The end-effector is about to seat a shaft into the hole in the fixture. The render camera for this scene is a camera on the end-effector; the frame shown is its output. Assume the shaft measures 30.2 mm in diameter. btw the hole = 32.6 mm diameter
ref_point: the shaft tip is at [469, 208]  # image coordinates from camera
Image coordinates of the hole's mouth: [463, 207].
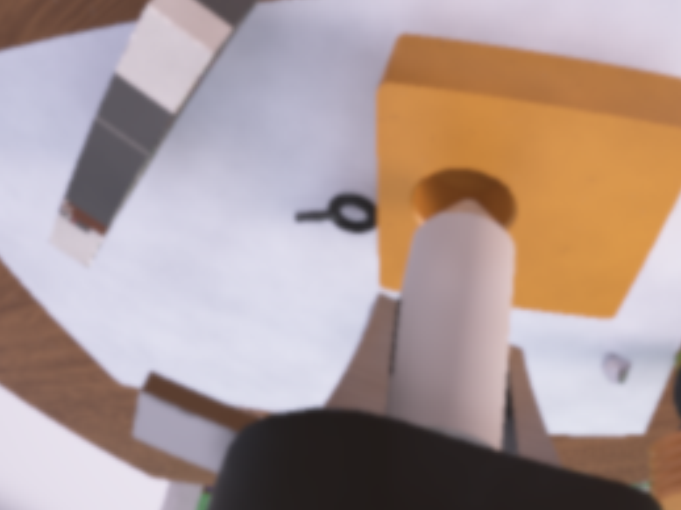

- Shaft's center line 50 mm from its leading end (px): [449, 339]
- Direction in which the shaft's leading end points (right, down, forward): [0.11, -0.66, 0.74]

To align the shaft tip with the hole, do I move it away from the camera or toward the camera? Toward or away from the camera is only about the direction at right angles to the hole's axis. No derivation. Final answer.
Away
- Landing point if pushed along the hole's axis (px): [469, 201]

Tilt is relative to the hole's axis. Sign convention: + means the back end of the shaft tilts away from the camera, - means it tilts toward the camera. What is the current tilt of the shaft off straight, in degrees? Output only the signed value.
-4
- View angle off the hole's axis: 47°
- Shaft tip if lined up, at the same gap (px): [462, 214]
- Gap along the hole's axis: 3.0 mm
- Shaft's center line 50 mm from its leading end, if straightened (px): [450, 346]
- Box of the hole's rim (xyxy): [413, 171, 513, 240]
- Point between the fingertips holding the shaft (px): [448, 327]
